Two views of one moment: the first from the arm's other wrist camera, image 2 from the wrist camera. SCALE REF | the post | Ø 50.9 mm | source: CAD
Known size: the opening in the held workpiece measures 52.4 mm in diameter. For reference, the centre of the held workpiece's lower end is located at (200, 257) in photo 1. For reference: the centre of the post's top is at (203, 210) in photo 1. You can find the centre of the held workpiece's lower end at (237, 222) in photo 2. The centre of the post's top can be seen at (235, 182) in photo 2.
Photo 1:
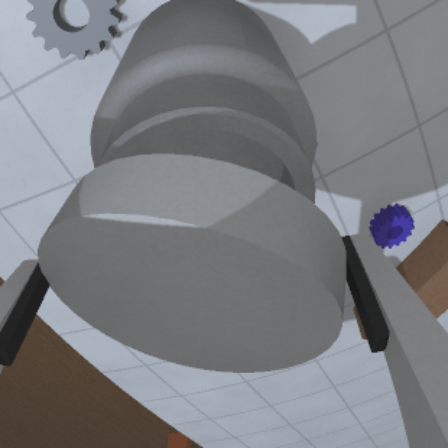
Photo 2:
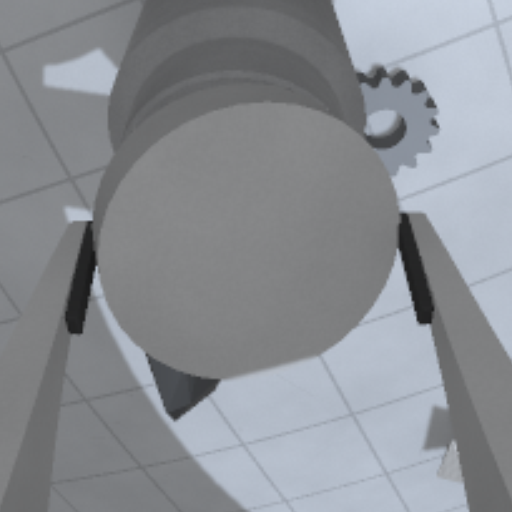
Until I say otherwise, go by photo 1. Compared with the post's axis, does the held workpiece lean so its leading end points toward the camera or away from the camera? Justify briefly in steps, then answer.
If it were straight, the held workpiece would be seen about 45° from end-on
It's seen about 57° from end-on
Its rear end leans 57 - 45 = 12° away from the camera, so its leading end points toward the camera
So: Toward
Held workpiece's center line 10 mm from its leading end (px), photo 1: (185, 299)
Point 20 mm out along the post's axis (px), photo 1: (202, 275)
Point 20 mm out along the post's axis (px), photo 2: (235, 238)
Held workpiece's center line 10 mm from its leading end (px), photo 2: (251, 244)
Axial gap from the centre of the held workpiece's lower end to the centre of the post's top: 15.0 mm
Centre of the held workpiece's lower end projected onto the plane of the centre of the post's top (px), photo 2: (238, 182)
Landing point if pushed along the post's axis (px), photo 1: (201, 211)
